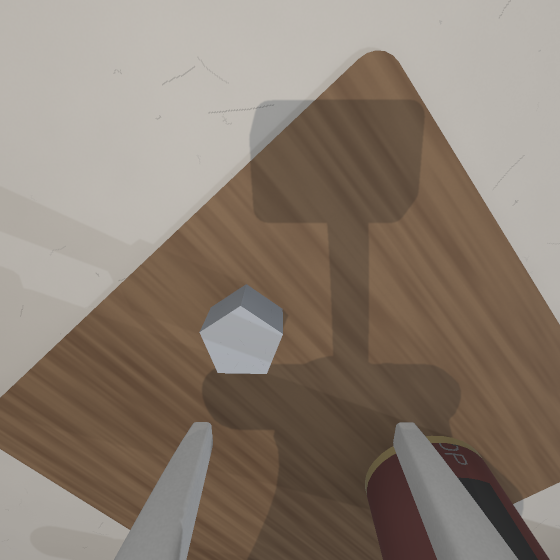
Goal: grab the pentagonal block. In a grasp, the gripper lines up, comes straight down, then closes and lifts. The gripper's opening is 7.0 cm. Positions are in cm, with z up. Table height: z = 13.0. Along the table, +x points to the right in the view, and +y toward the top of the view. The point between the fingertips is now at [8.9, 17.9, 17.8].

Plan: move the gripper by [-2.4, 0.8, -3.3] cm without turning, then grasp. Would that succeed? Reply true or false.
true
